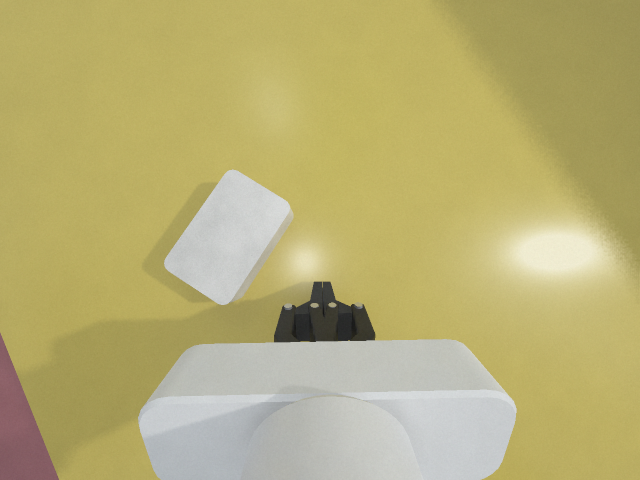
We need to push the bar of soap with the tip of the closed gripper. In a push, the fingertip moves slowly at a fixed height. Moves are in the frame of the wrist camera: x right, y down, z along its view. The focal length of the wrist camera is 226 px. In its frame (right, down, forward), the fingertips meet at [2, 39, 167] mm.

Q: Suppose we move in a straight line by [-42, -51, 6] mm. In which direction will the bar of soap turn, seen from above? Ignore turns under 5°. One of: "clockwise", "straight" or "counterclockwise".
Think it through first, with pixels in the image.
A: The push goes from [322, 293] to [267, 224].
In the image, it goes mostly up.
The center of mass is at [234, 237]. Projected to the push's height, it's at [238, 238].
The push's line passes right of the center of mass.
Pushing up, right of the center of mass, turns it counterclockwise.
Answer: counterclockwise

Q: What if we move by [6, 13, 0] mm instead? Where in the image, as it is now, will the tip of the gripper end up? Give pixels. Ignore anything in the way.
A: [330, 310]

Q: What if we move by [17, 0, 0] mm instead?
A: [345, 293]
